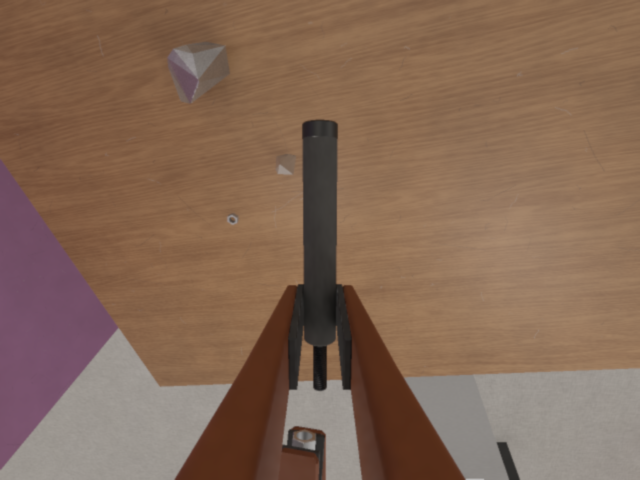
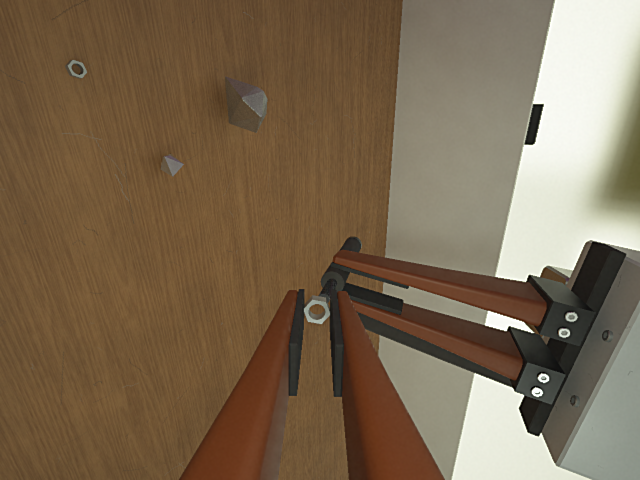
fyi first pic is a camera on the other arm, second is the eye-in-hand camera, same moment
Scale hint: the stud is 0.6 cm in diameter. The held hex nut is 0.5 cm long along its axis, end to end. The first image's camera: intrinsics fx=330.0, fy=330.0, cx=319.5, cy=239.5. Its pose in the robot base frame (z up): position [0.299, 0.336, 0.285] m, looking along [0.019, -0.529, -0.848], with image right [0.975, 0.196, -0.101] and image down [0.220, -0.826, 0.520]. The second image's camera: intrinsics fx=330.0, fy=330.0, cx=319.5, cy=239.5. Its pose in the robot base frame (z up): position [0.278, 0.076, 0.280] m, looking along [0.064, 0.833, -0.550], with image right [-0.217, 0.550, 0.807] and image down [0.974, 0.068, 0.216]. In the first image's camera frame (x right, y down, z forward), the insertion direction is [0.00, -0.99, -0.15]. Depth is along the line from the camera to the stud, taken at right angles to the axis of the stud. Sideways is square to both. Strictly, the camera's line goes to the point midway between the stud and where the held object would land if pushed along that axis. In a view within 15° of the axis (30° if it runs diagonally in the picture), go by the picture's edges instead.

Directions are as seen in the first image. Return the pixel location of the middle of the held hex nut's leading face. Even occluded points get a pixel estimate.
(304, 435)
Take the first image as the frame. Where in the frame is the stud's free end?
(320, 387)
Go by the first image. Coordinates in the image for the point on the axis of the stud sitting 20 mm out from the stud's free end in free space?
(320, 430)
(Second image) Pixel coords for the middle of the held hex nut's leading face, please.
(317, 306)
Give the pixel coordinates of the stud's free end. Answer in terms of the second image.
(323, 299)
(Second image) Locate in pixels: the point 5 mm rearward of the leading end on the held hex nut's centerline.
(316, 311)
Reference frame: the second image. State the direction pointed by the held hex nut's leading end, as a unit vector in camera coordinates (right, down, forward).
[0.00, -0.21, 0.98]
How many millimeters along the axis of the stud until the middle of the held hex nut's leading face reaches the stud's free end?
21.8 mm
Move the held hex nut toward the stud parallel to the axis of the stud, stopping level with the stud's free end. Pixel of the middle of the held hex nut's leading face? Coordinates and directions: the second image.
(327, 287)
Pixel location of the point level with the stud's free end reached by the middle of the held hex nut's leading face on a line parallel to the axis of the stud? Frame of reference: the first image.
(304, 388)
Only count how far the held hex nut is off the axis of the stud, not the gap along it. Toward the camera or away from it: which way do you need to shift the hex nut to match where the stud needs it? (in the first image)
Away
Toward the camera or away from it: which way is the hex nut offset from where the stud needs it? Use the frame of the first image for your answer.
Toward
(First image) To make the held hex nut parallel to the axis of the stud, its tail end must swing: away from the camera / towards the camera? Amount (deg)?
away, 13 degrees
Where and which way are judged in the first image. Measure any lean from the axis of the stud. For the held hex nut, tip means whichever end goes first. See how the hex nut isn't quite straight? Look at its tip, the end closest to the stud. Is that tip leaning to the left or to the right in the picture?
Right
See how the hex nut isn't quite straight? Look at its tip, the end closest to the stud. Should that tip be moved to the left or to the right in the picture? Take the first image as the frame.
Left
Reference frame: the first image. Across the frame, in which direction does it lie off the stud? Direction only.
left
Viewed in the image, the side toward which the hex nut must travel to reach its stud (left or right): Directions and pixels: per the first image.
Right
